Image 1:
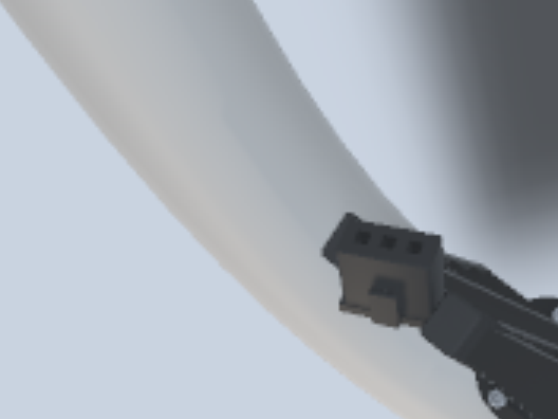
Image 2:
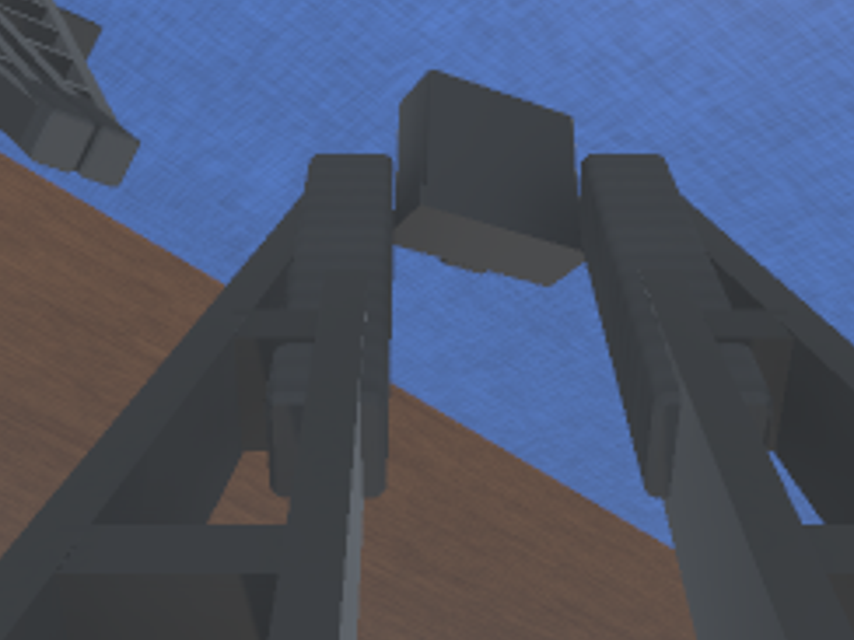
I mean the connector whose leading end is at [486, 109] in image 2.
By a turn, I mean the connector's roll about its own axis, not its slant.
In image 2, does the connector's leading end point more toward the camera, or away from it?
Away
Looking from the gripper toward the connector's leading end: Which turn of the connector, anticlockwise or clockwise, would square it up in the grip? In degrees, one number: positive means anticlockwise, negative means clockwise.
+27.2
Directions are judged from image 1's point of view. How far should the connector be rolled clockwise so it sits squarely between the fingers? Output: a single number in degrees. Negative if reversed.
+27.2
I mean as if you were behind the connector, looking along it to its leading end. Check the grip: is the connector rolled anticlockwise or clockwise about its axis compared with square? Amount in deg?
27.2° clockwise
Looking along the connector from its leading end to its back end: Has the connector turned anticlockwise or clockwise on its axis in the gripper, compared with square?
Anticlockwise
